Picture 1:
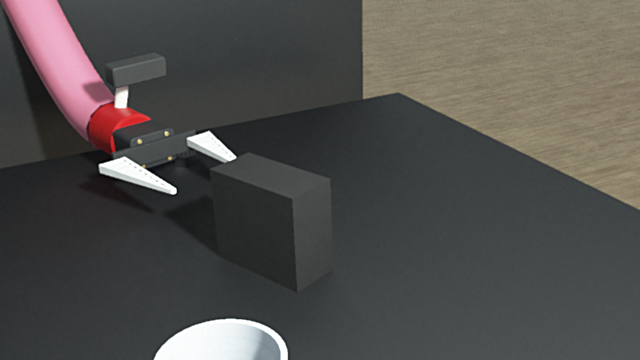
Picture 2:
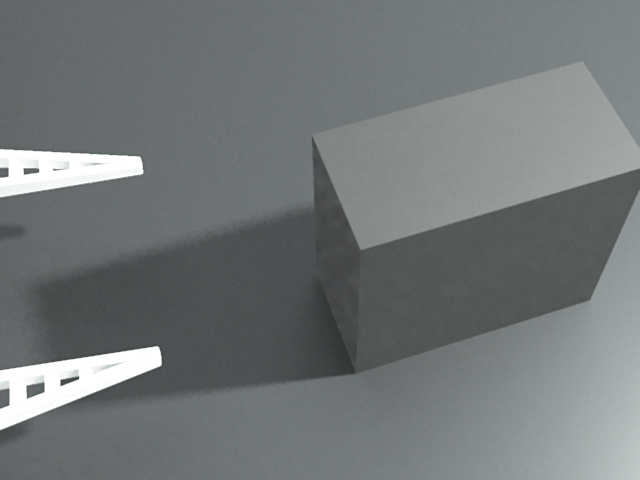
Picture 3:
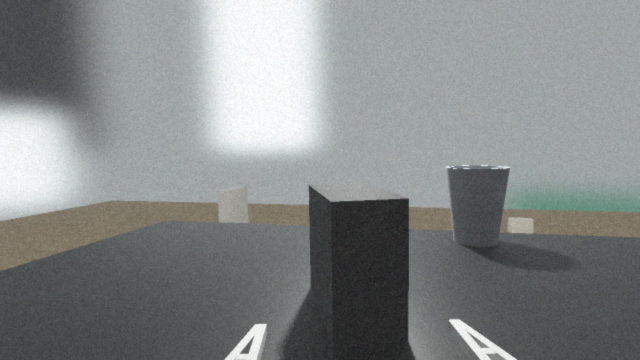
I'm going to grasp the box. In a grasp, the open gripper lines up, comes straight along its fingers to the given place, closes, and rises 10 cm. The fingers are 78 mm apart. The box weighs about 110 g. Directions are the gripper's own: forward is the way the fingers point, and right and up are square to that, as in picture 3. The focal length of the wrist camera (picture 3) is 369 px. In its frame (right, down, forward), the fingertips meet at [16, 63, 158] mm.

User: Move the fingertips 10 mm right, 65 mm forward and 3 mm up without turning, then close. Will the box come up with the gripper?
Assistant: No

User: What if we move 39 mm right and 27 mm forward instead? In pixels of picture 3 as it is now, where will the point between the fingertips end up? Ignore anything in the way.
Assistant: [428, 298]

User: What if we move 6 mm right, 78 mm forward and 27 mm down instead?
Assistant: [353, 307]

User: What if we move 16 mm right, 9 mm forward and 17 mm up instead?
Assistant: [389, 280]

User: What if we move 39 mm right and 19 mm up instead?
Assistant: [449, 282]

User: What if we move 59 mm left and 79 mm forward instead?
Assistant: [251, 268]

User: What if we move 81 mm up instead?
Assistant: [356, 135]

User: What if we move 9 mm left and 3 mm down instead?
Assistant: [336, 333]
